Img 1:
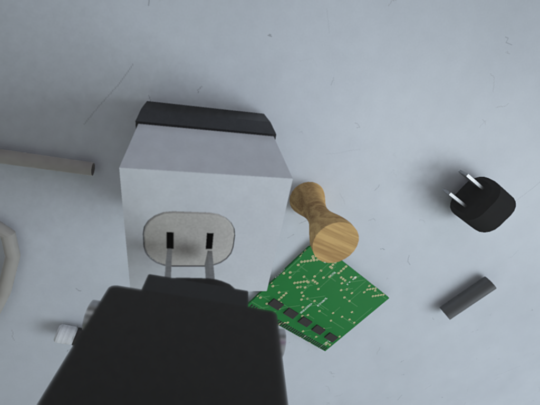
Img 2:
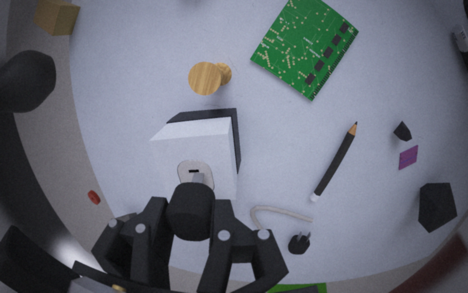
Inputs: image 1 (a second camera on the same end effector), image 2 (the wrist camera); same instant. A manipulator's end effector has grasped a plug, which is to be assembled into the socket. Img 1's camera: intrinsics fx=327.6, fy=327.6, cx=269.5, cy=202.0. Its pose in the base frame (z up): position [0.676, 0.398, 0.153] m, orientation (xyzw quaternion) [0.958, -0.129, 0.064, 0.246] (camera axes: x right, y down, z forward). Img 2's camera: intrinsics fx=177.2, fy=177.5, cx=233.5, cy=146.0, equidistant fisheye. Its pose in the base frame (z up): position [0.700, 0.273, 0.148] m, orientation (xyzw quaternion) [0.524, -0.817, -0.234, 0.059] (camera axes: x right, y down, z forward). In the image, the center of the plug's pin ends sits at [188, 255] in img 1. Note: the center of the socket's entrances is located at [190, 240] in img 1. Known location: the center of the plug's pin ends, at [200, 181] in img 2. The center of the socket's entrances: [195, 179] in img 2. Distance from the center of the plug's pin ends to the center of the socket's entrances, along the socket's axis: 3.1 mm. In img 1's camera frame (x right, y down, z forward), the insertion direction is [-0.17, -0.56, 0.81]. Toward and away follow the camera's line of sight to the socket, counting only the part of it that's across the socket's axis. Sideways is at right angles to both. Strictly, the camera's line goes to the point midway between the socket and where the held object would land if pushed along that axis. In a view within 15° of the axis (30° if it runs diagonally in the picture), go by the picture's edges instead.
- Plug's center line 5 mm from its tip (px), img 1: [189, 267]
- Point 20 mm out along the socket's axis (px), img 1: [188, 287]
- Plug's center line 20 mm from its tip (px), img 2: [195, 202]
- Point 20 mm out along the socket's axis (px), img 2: [188, 199]
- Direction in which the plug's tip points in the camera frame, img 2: [-0.01, -0.40, 0.92]
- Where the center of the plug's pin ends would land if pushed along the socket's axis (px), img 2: [201, 179]
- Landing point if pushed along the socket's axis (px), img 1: [189, 249]
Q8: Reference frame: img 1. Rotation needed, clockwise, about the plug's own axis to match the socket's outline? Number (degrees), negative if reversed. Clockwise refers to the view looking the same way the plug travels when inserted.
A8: -5
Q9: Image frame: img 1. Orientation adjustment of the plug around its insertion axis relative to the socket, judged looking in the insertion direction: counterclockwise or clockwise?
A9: counterclockwise
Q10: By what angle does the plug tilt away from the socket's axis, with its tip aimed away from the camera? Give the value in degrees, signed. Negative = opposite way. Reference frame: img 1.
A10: -3
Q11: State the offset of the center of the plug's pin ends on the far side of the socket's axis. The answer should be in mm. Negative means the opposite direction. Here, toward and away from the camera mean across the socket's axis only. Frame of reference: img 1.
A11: 3.7
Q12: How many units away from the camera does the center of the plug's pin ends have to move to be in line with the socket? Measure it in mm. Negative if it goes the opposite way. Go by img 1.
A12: -3.7
